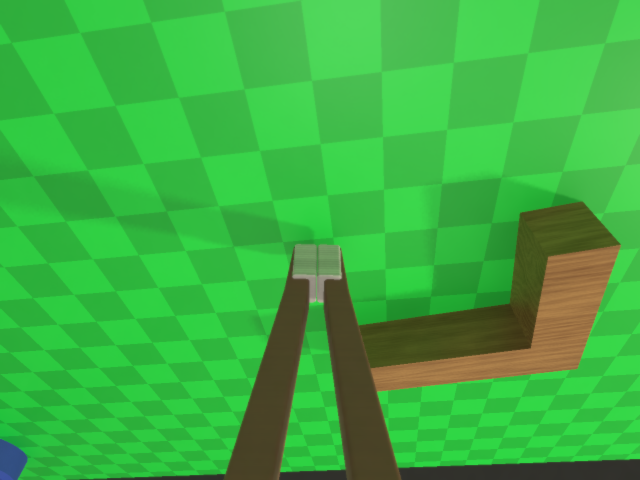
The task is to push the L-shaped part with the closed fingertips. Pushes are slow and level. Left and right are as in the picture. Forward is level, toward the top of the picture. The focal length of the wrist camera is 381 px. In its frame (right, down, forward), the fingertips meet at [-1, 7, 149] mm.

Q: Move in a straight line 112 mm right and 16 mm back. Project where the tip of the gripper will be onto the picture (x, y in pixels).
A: [586, 286]

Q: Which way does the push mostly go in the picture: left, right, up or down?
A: right

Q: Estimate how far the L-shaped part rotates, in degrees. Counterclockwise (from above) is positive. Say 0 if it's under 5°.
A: -30
